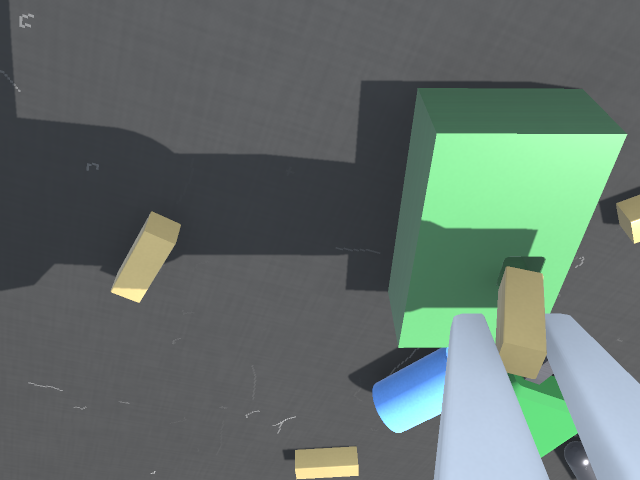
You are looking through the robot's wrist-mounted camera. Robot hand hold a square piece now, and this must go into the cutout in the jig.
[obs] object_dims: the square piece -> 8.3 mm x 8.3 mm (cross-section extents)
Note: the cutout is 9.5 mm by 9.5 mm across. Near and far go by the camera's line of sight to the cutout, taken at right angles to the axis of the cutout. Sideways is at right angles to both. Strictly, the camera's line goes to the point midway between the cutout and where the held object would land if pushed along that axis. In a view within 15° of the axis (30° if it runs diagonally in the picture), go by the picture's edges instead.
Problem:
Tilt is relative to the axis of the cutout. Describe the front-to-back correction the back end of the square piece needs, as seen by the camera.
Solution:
Leaning away from the camera

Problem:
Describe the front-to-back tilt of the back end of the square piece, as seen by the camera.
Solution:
Leaning toward the camera

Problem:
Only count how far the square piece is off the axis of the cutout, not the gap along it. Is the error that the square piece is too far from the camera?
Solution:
Yes

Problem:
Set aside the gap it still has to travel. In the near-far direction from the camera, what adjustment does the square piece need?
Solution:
Move it nearer the camera.

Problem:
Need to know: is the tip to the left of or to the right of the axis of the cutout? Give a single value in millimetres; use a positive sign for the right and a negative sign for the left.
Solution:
-1.1

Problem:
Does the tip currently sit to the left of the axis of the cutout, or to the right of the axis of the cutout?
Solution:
left

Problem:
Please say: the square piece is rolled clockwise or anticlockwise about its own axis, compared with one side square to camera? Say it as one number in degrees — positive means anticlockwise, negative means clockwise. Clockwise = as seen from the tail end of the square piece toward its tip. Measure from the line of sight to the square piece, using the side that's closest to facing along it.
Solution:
-14

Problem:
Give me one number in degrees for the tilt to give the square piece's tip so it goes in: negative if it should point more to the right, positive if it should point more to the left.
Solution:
+15°

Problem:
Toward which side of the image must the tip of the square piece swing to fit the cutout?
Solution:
Left

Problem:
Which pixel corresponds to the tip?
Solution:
[520, 283]

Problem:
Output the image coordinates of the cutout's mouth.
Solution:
[520, 272]

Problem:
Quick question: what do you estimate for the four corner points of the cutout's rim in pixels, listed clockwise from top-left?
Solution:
[505, 257], [546, 257], [534, 286], [495, 286]

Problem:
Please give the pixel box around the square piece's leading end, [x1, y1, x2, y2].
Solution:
[497, 265, 543, 299]

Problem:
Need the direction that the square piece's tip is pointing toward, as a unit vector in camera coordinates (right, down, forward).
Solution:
[0.30, -0.58, 0.76]

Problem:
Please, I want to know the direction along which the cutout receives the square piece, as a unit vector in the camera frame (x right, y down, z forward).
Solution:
[-0.02, -0.64, 0.77]

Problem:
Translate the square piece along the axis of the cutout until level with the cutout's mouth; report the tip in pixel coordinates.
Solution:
[517, 278]

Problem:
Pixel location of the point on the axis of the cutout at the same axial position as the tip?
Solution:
[522, 277]
